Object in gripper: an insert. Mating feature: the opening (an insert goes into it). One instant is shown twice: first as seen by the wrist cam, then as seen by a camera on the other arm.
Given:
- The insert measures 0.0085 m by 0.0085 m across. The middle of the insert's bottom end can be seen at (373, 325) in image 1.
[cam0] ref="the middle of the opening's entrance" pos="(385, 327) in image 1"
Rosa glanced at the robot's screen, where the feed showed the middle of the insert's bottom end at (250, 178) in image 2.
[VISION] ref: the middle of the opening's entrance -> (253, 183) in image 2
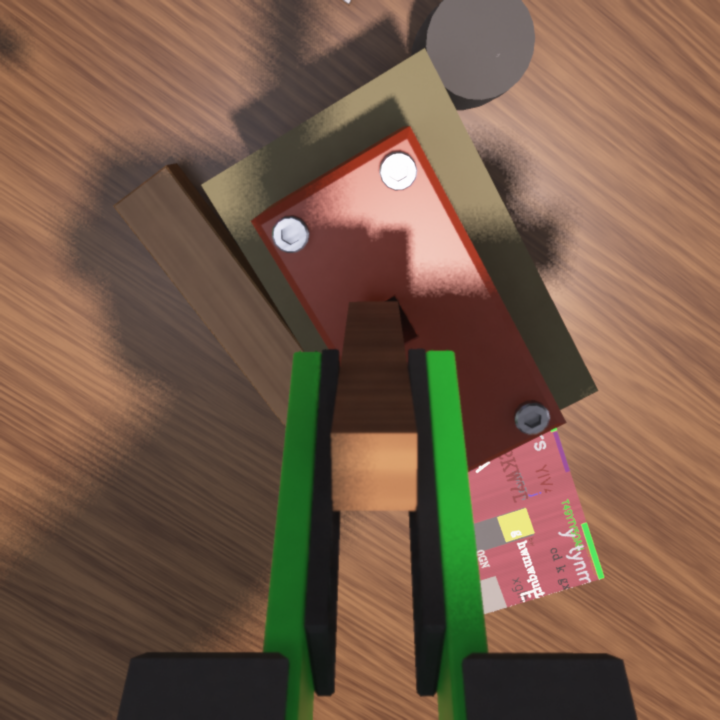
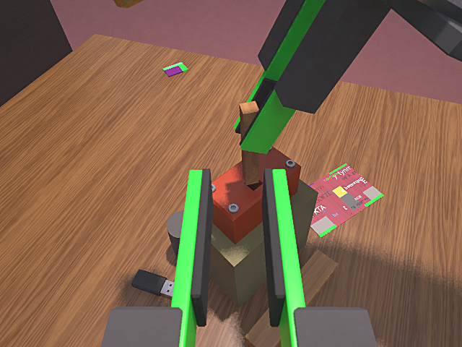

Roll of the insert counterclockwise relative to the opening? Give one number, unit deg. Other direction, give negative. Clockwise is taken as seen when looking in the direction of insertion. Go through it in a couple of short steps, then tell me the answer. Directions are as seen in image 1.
Across its tip, its midline runs from (349, 325) to (397, 325)
Matched to the opening, that would run from (352, 336) to (394, 313)
So it's rolled about 29° clockwise
=> -29

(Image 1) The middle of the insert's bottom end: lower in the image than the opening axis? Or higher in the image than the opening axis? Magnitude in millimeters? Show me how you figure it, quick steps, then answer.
Tip at (373, 325), opening at (385, 327)
Gap along the axis ≈ 7.9 mm
Pushed straight in, it lands at (373, 314)
Its miss has a component of 13.3 px up in the image
Scale that way ≈ 5.22 px/mm
Offset = 13.3 / 5.22 = 2.5 mm
=> 2.5 mm higher
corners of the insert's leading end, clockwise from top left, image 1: (349, 301), (397, 301), (397, 348), (349, 348)
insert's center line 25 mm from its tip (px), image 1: (373, 369)
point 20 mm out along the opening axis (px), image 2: (253, 163)
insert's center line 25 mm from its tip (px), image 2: (250, 152)
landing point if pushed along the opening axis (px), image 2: (250, 186)

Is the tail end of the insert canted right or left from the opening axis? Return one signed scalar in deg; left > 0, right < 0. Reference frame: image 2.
0
